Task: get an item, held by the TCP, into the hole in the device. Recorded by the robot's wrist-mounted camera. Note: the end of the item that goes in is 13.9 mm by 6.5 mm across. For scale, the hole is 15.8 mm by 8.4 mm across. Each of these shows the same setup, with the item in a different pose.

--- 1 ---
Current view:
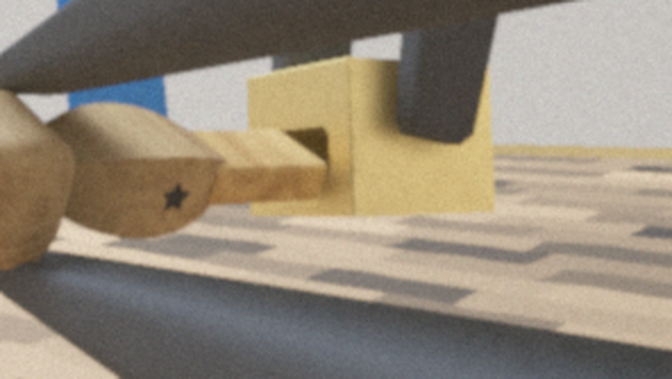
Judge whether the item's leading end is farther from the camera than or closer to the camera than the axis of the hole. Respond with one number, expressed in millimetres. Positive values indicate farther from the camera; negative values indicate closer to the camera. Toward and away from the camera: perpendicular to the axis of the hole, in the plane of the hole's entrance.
-0.7
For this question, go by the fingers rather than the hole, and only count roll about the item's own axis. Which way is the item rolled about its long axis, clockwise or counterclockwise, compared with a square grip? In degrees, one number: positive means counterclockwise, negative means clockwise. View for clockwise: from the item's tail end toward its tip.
-28.4
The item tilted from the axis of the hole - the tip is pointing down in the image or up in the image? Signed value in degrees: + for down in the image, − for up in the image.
-1.0
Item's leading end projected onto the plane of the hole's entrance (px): (299, 163)
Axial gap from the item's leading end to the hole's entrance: 0.6 mm

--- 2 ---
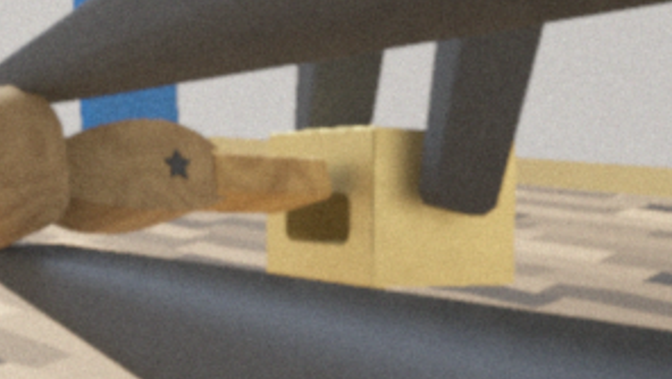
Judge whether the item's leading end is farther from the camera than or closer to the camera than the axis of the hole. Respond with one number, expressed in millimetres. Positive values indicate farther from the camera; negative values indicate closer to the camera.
0.1
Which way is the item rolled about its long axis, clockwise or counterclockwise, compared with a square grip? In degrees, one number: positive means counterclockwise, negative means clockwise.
14.0
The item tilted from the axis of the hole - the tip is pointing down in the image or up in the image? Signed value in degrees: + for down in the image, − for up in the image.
0.6
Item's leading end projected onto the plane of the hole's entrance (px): (315, 187)
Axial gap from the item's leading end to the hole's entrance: 3.1 mm

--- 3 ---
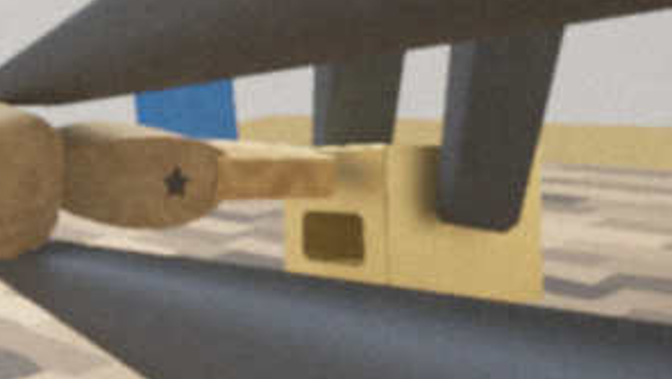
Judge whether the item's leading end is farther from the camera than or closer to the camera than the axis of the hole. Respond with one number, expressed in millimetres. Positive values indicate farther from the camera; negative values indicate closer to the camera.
1.2
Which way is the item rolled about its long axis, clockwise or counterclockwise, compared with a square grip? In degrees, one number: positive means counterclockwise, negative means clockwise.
-10.1
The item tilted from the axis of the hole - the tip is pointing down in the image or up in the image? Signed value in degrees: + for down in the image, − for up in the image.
0.0
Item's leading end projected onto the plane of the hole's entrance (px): (324, 170)
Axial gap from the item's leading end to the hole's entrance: 2.9 mm

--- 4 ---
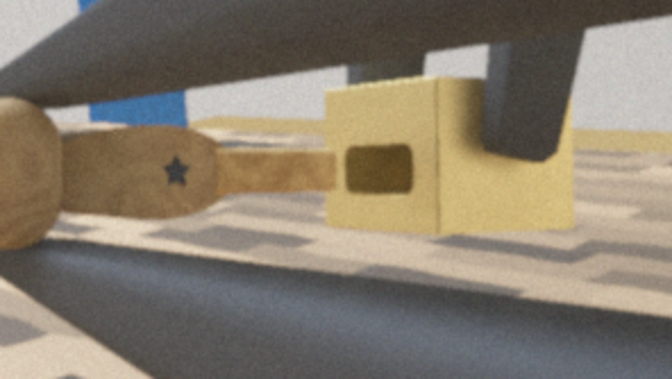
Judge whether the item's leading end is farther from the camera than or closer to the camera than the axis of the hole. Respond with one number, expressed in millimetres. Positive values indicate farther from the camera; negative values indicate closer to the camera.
0.0
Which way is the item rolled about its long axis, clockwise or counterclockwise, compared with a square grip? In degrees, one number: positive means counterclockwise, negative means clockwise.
0.0
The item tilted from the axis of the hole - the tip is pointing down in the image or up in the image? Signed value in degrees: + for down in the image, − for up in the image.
0.0
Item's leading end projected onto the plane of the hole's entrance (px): (377, 169)
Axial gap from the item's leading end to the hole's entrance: 14.0 mm

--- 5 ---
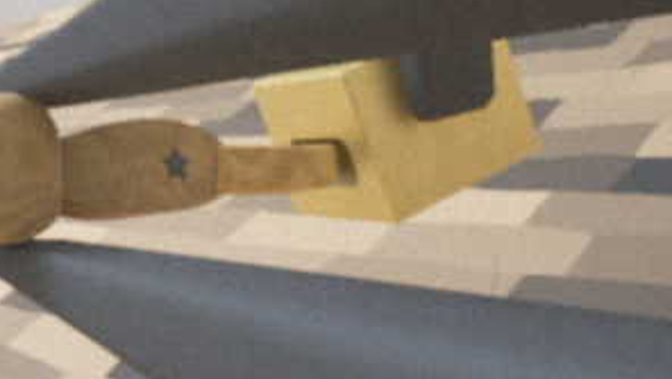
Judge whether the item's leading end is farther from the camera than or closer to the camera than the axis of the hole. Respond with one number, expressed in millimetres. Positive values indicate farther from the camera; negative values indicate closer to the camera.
0.0
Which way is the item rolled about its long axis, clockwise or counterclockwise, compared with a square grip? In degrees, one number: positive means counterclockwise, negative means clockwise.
6.1
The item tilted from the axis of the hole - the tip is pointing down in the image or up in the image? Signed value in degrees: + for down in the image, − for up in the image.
19.9
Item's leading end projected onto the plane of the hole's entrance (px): (323, 163)
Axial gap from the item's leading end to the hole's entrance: 2.9 mm

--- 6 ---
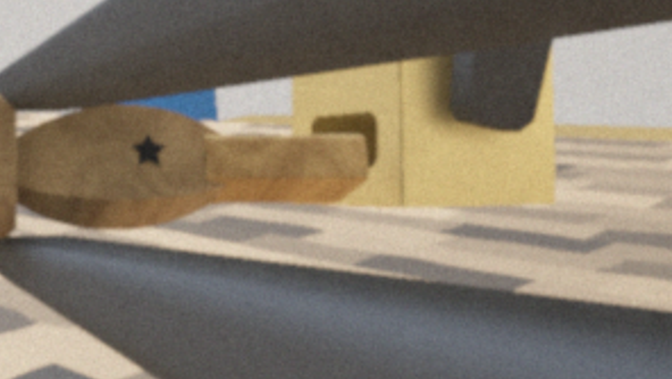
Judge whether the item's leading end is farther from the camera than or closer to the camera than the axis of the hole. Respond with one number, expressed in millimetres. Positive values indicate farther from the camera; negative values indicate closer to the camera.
-11.5
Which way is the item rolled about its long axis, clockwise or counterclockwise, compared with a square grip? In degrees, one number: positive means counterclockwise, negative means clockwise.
16.3
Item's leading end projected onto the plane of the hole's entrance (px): (395, 169)
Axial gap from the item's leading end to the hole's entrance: 7.9 mm

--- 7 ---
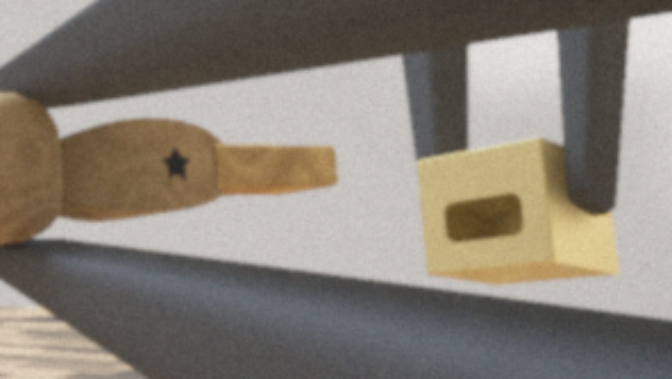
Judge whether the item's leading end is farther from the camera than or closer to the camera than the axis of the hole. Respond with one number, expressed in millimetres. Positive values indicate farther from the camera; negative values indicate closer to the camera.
-2.4
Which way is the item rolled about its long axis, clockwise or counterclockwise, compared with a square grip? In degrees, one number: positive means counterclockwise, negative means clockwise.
6.7
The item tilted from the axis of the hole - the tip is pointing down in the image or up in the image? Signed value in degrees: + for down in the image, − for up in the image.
-11.3
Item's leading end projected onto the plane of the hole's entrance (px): (495, 215)
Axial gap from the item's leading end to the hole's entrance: 60.5 mm
